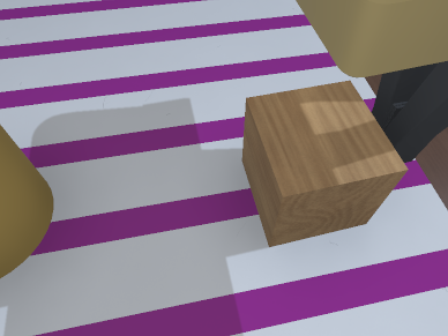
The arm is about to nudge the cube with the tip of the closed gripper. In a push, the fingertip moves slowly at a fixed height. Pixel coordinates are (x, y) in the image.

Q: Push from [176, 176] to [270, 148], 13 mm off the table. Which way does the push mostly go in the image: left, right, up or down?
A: right

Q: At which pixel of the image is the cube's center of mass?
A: [309, 164]

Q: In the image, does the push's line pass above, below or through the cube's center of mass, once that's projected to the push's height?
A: Above it

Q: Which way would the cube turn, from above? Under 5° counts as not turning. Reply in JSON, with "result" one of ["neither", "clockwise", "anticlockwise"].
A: {"result": "clockwise"}
